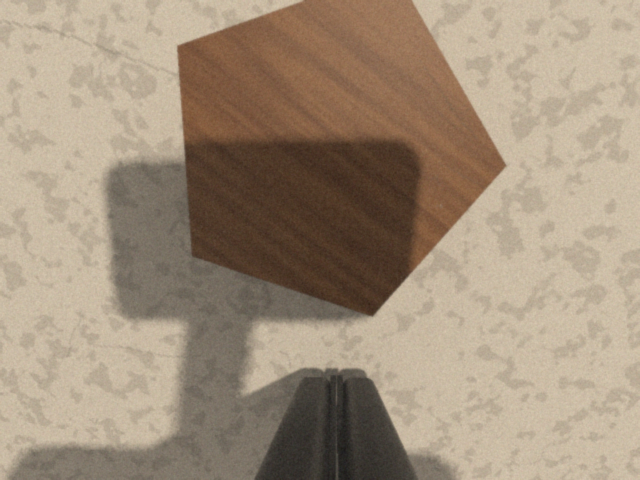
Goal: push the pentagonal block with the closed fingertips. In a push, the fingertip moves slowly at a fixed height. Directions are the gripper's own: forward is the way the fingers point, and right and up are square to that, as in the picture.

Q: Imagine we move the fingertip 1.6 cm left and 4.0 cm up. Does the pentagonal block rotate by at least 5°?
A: Yes
